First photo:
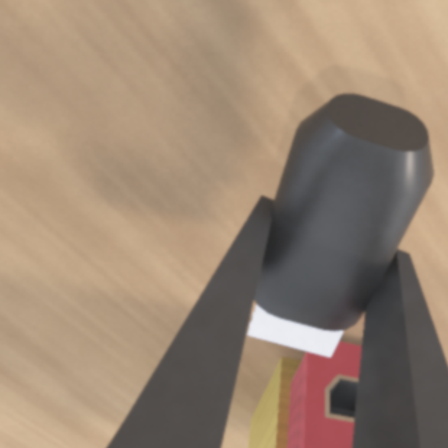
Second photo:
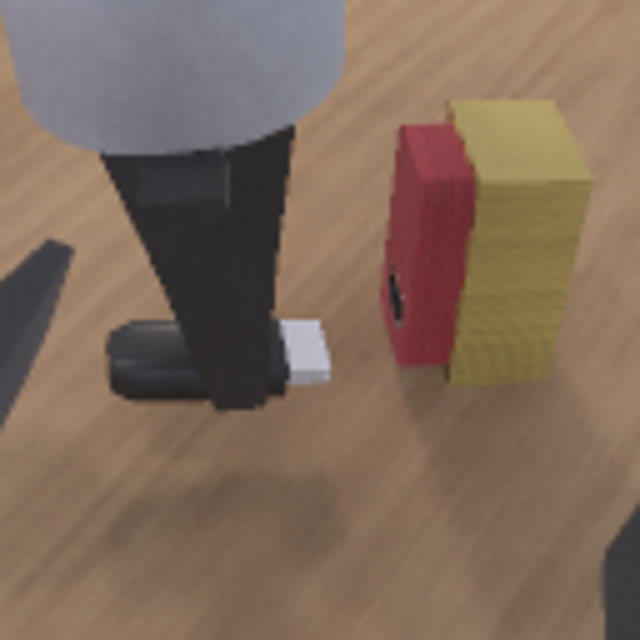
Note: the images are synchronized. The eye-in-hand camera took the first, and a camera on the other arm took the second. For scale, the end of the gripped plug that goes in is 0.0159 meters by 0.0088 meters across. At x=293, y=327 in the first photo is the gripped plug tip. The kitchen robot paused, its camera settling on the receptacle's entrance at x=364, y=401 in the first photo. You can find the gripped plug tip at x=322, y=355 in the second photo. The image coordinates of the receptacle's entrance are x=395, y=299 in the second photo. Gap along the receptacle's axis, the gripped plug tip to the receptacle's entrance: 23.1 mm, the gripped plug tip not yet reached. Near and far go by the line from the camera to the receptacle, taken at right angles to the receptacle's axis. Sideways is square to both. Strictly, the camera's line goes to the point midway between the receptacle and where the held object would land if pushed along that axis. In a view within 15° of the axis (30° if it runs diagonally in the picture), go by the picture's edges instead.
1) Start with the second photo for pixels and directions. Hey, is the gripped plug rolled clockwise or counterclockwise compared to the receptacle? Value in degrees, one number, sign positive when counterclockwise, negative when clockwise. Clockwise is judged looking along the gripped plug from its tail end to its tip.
-6

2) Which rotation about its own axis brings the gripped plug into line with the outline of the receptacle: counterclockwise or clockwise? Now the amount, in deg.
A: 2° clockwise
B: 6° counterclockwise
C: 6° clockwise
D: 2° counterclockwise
B

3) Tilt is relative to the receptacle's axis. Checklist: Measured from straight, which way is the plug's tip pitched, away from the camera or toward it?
The tip is pitched 7° away from the camera.

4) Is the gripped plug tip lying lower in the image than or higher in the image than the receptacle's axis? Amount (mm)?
lower, 13 mm

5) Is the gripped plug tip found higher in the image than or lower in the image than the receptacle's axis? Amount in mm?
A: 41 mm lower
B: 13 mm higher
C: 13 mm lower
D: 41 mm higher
C

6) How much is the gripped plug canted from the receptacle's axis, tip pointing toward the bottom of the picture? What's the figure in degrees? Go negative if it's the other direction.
2

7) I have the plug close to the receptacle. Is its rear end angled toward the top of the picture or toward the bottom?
Top

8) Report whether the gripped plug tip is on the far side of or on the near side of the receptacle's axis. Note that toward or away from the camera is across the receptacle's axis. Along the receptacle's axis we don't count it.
near side
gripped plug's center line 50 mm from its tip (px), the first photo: x=373, y=134
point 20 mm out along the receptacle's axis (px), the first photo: x=400, y=346
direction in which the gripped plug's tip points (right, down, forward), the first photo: [-0.31, 0.68, 0.66]
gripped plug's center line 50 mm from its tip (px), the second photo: x=118, y=361
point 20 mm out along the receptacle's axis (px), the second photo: x=320, y=303
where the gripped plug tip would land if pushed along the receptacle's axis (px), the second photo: x=414, y=349
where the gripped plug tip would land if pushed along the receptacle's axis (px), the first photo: x=259, y=396

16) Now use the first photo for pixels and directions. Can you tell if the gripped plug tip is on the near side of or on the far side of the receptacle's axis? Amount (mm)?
near side, 13 mm

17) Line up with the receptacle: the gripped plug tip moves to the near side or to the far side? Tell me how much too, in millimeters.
far side, 13 mm
